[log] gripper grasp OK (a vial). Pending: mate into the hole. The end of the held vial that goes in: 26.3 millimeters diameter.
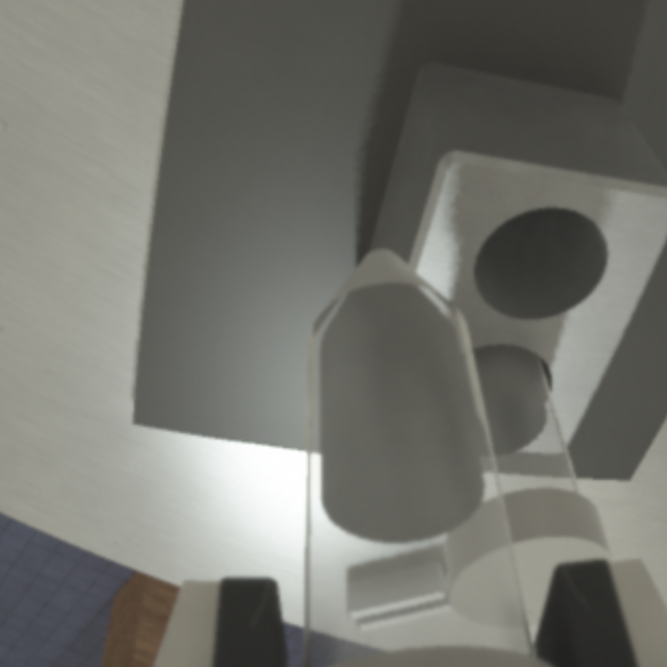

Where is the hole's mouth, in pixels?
x=542, y=266
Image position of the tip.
x=381, y=263
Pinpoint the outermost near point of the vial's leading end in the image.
x=377, y=249
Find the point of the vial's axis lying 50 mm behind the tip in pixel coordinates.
x=400, y=466
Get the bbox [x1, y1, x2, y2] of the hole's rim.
[474, 207, 608, 319]
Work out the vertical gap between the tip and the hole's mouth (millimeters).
16 mm
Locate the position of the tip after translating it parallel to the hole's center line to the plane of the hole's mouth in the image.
x=377, y=218
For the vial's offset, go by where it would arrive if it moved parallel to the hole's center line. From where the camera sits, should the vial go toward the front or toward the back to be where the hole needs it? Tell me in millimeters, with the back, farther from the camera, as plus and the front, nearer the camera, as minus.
+21 mm
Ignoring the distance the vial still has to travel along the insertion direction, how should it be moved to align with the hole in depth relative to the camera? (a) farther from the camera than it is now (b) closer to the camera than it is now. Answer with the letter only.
a
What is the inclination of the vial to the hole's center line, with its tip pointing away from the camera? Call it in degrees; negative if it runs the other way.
0
